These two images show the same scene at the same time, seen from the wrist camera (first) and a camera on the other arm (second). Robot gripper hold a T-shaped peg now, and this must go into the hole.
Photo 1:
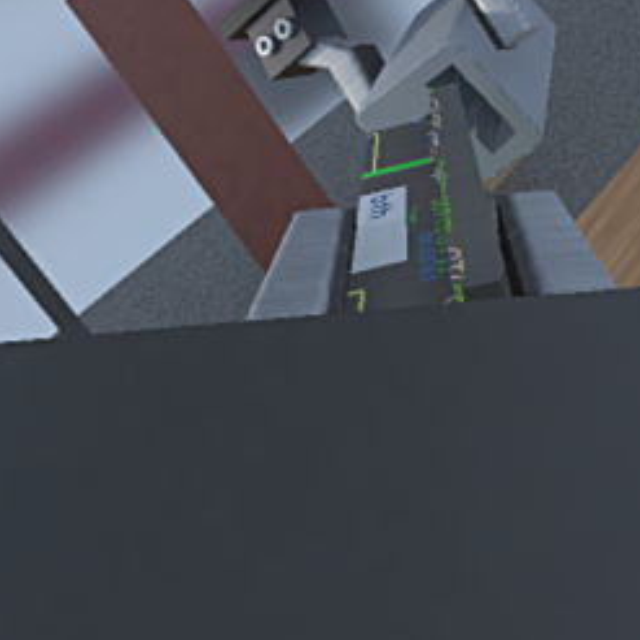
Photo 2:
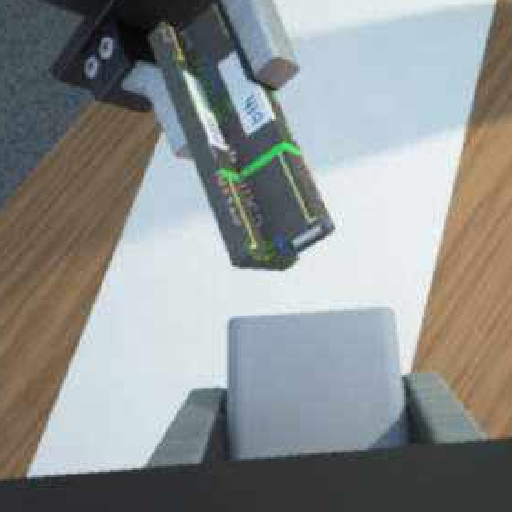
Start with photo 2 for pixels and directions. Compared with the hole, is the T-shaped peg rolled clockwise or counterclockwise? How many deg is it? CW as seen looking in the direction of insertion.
clockwise, 30°
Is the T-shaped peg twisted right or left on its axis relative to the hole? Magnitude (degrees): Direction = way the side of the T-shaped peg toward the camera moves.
left, 30°
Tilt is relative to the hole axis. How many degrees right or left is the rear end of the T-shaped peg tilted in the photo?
19° left.
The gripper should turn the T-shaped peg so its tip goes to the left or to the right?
So the tip goes to the left.
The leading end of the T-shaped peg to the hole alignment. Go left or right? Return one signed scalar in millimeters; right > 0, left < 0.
1.8
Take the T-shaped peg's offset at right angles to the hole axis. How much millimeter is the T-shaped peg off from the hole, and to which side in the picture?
1.8 mm to the left
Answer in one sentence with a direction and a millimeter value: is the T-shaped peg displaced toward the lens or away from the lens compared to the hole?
It is displaced 6.4 mm toward the lens.
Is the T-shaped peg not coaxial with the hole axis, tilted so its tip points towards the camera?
yes
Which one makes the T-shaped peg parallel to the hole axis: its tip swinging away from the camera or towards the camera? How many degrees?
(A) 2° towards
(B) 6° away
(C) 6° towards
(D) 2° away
D
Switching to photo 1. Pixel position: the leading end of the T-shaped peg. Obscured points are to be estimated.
(420, 137)
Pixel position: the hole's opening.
(450, 126)
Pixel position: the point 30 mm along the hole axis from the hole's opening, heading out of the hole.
(418, 216)
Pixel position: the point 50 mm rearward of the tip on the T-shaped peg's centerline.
(430, 289)
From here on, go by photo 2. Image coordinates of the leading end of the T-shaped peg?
(293, 251)
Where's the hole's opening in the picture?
(305, 322)
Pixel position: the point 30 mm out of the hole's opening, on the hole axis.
(298, 194)
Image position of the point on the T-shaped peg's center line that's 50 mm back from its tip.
(219, 72)
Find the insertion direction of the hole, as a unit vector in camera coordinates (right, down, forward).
[0.07, 0.94, -0.33]
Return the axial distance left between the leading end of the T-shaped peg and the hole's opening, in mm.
14.3 mm
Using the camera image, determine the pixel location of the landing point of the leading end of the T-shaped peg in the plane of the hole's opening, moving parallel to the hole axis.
(297, 318)
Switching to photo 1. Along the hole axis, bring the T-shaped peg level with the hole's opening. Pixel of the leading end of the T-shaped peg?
(435, 101)
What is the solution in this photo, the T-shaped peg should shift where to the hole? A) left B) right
B
